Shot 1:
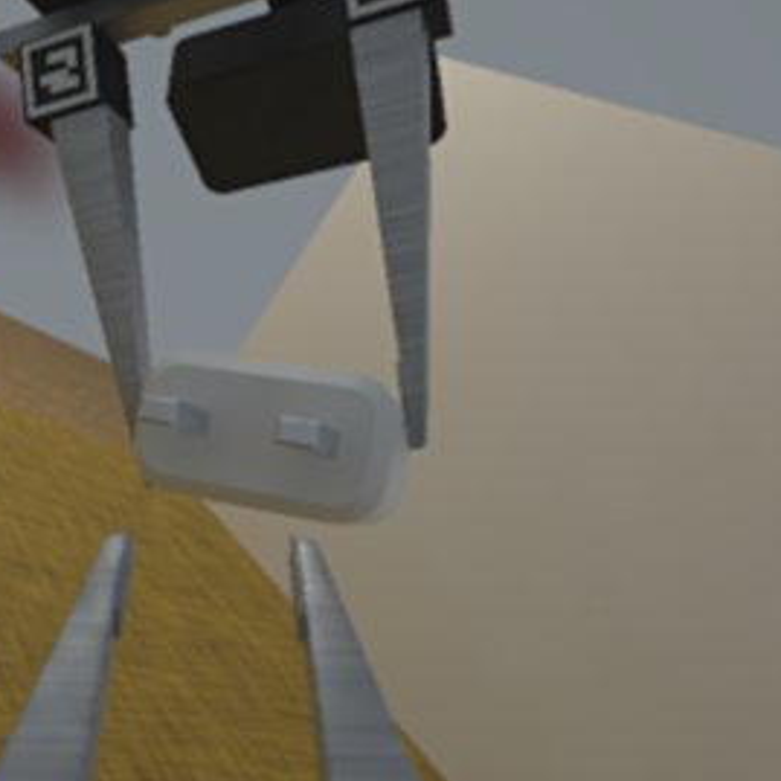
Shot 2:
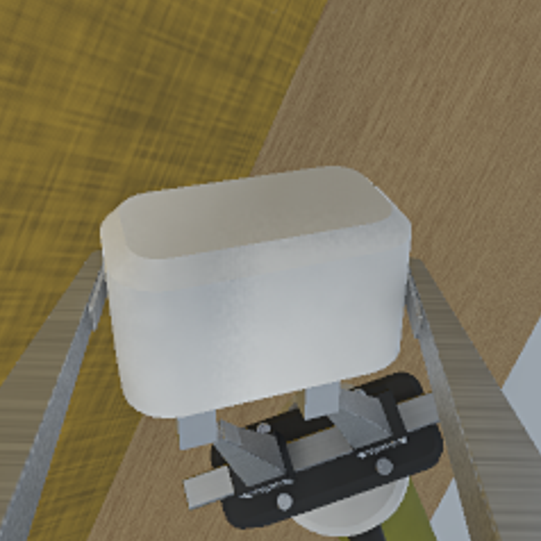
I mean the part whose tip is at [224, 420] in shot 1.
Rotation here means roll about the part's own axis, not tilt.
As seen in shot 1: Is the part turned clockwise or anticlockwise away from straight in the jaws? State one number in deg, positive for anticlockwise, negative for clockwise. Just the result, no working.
-18
